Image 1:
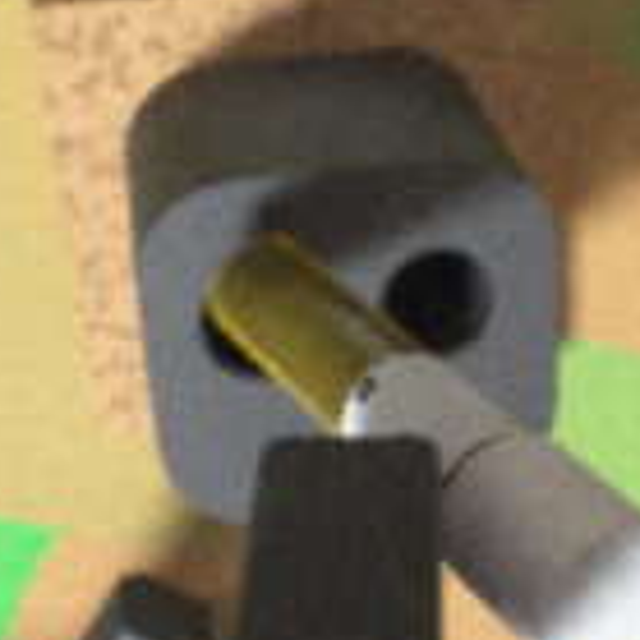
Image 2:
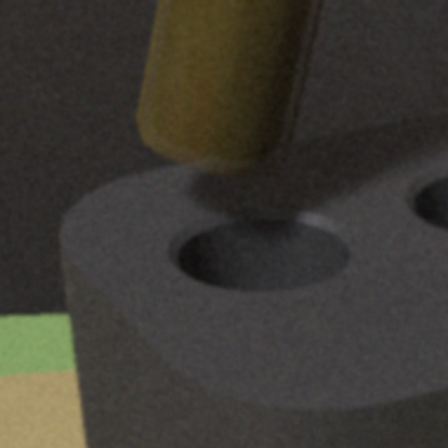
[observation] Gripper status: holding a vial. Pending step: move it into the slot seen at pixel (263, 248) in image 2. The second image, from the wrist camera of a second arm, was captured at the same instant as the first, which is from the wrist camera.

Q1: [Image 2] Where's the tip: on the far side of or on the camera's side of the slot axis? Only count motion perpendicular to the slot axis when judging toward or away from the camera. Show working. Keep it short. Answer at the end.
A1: Image 2: tip at (210, 151), slot at (263, 248)
Image 1: tip at (254, 279), slot at (262, 324)
Let g be the gap along the axis, d the offset away from image 2's camera, and s the offset to the right in image 2
s ≈ -2.8 mm
In image 2 it looks 6.2 mm out along the axis: 0.9 g + 0.44 d = 6.2
In image 1 it looks -3.9 mm out along the axis: 0.41 g - 0.8 d + 0.44 s = -3.9
Solving: g = 4.2 mm, d = 5.5 mm
=> far side
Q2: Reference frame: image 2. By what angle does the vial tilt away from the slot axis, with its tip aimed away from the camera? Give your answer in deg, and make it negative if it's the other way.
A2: -7
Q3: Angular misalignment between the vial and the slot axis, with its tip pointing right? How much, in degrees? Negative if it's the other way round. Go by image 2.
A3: -16
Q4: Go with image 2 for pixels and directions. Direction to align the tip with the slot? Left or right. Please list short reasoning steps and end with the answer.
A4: Tip at (210, 151), slot at (263, 248)
Gap along the axis ≈ 4.2 mm
Pushed straight in, it lands at (215, 211)
Its miss has a component of 45.3 px left
Scale that way ≈ 15.97 px/mm
Offset = 45.3 / 15.97 = 2.8 mm
=> right
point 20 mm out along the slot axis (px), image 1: (283, 422)
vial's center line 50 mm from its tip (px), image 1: (532, 531)
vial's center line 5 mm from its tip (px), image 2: (226, 76)
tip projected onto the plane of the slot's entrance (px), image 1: (250, 261)
